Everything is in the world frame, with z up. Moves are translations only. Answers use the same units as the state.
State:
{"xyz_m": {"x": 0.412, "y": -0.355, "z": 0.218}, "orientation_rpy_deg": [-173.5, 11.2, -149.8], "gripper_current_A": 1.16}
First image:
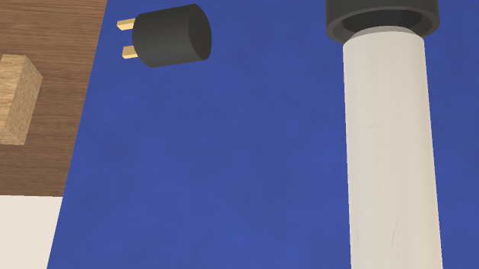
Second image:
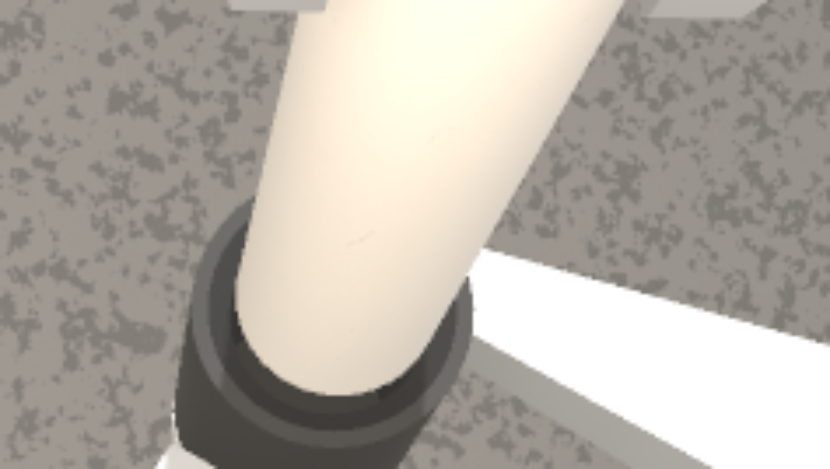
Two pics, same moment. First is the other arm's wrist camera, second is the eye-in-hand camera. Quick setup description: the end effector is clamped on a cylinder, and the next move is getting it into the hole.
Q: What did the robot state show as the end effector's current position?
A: {"x": 0.412, "y": -0.355, "z": 0.218}
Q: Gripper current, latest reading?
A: 1.16 A
